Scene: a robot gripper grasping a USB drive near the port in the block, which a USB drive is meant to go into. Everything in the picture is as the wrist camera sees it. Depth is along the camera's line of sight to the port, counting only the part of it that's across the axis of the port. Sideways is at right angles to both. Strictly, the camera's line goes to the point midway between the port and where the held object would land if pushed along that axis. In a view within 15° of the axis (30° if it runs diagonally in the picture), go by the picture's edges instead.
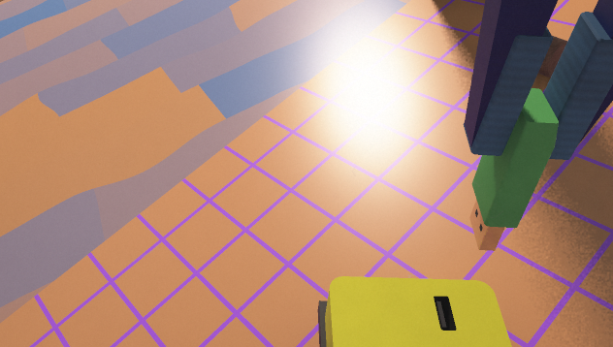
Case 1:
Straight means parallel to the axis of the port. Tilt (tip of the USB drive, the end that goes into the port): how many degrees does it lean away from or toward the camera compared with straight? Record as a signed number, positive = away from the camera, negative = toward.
-2°

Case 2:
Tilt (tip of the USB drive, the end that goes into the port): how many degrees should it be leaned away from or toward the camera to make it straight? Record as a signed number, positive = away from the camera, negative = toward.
2°

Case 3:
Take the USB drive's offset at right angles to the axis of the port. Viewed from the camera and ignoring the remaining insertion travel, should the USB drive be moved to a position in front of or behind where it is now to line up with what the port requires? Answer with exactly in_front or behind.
in_front
